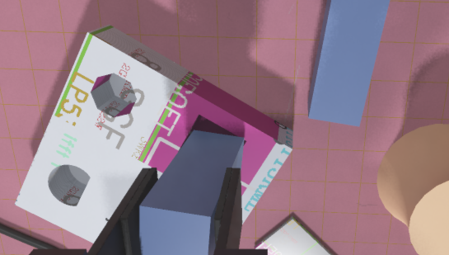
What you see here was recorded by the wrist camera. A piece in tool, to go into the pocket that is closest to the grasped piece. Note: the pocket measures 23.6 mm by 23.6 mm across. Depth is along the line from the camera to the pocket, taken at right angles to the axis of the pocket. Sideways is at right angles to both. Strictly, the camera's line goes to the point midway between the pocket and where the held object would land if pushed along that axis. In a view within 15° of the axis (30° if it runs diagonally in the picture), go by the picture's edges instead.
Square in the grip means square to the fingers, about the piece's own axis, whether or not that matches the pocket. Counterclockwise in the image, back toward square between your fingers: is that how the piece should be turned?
Yes

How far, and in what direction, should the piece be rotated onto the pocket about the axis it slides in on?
24 degrees clockwise

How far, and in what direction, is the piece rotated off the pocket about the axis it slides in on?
24 degrees counterclockwise

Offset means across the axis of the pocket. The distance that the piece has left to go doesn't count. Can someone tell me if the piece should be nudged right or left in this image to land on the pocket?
It should be nudged left.

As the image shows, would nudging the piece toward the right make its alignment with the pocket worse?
Yes

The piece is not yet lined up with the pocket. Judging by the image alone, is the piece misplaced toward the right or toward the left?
Toward the right

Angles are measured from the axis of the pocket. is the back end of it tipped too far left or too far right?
left

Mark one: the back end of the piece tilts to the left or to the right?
left

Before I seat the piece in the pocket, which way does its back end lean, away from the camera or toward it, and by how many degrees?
Away from the camera, by 2 degrees.

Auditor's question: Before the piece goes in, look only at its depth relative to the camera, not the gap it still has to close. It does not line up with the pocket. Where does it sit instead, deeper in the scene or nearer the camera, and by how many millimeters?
Deeper in the scene, 1.8 mm

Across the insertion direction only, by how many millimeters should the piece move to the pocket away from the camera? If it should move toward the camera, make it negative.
-1.8 mm
